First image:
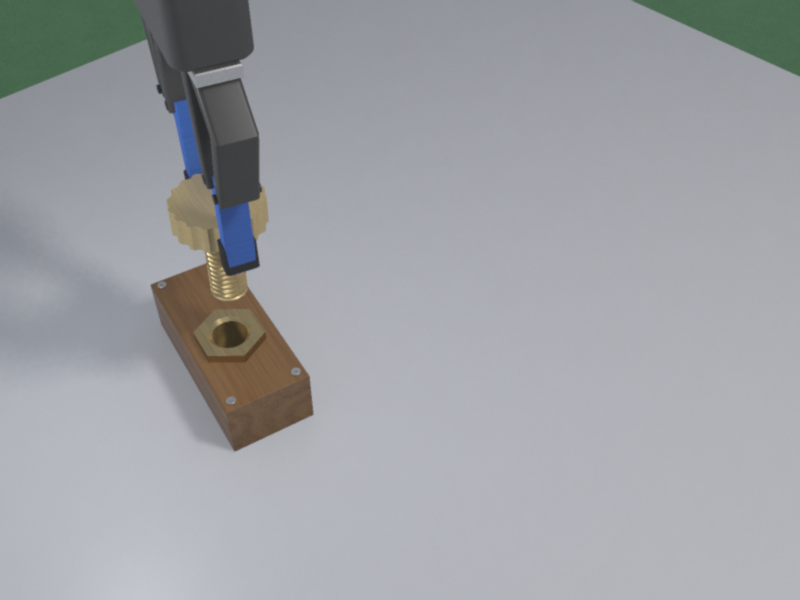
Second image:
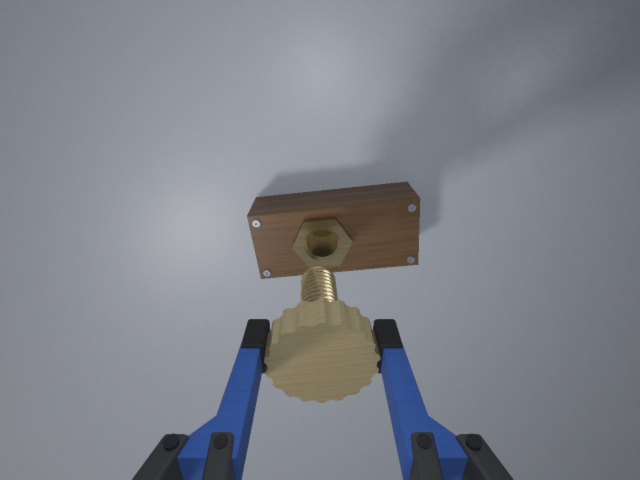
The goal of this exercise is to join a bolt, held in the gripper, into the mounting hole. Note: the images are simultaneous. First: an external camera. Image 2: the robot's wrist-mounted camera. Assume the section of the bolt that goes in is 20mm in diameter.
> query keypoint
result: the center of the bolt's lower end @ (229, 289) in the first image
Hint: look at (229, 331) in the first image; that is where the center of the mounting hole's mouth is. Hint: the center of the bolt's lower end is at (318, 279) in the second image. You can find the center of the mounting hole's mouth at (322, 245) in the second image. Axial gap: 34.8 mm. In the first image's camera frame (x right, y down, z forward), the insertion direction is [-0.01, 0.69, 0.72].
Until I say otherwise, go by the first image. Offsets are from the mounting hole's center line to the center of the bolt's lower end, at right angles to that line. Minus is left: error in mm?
4.4 mm

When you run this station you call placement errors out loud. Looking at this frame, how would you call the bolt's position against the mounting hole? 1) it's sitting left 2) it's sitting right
2

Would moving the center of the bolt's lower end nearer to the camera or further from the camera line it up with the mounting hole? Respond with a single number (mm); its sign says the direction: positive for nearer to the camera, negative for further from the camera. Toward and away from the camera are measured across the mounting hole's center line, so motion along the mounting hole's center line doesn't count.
-1.9

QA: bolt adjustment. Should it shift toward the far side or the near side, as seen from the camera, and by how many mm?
Far side, 1.9 mm
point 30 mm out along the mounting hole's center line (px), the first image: (222, 294)
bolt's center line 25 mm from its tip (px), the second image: (319, 309)
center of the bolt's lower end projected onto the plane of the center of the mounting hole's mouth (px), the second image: (318, 250)
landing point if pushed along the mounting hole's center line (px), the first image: (237, 332)

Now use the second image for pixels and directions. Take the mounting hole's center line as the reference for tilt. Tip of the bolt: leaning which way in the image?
Left

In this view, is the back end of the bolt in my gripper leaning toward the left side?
No

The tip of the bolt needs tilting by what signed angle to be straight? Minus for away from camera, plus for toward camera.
-2°
